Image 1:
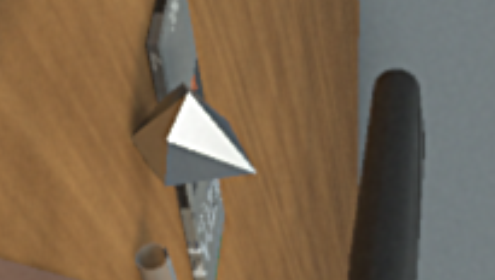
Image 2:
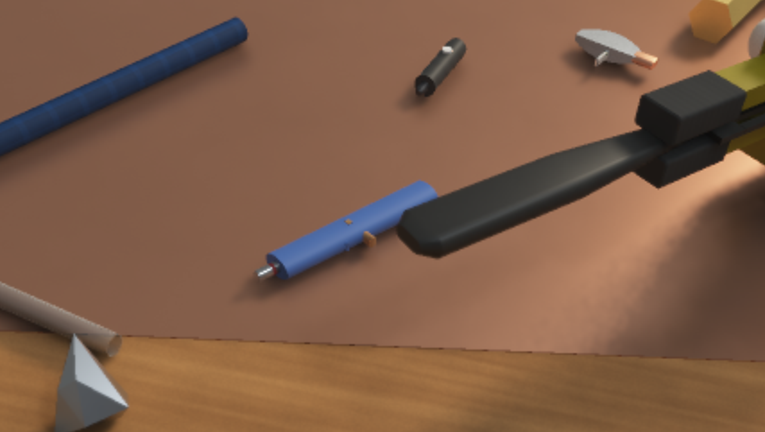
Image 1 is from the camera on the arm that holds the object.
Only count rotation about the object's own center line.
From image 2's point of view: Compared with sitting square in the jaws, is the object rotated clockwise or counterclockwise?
Clockwise

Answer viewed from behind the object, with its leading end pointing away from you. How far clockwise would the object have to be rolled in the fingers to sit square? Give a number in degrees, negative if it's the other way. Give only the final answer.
4
